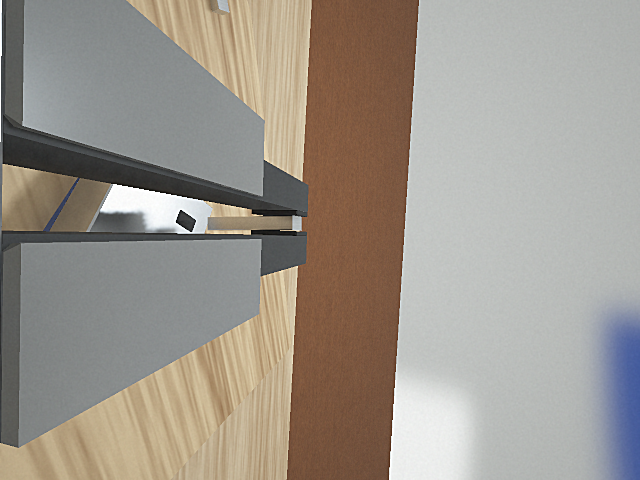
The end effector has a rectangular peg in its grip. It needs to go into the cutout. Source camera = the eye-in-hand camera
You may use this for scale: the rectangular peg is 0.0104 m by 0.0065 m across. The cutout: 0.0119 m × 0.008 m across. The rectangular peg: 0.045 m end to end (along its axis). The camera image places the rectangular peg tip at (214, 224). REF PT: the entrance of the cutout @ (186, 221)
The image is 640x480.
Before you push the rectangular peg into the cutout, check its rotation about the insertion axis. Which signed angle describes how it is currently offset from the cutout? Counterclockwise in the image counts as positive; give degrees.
+27°
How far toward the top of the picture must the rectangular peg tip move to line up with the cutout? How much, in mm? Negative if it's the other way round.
3
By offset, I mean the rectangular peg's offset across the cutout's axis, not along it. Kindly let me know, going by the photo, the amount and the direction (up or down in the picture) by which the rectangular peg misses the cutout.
Down, 3 mm
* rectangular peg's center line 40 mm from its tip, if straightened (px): (282, 217)
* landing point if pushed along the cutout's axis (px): (185, 226)
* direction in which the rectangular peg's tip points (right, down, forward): [-0.95, -0.01, 0.32]
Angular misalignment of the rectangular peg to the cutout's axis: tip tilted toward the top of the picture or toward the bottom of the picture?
up
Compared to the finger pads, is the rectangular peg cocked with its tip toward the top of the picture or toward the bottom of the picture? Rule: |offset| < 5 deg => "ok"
ok
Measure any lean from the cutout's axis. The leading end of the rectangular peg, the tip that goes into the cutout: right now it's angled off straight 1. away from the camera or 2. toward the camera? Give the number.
2
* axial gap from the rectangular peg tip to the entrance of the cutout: 19 mm
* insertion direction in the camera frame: [-0.91, 0.05, 0.41]
